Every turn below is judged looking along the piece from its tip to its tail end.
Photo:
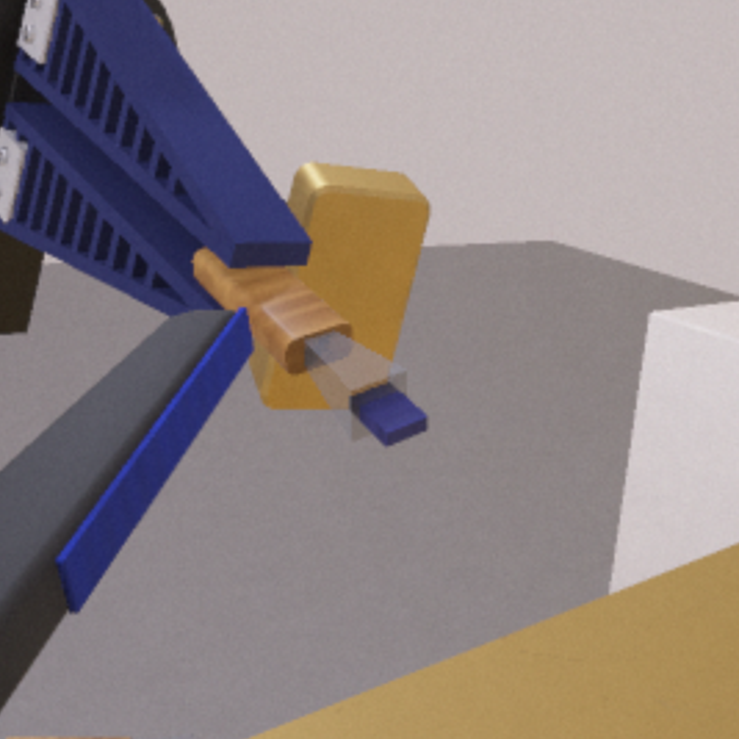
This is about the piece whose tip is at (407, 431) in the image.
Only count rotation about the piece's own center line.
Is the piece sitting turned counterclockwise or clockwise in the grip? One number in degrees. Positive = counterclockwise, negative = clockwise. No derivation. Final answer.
15
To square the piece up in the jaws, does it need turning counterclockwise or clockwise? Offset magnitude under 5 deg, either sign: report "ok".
clockwise
